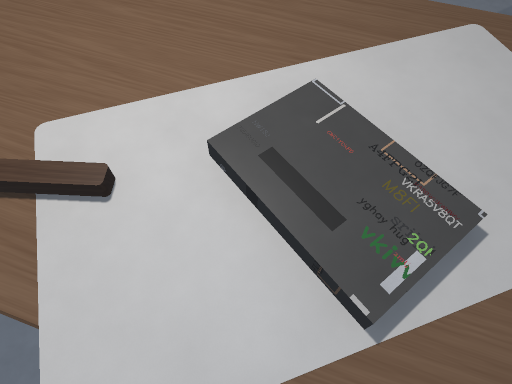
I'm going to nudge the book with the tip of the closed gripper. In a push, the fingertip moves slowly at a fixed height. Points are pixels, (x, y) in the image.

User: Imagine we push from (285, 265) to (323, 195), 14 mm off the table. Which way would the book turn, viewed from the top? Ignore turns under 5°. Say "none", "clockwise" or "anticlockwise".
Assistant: none
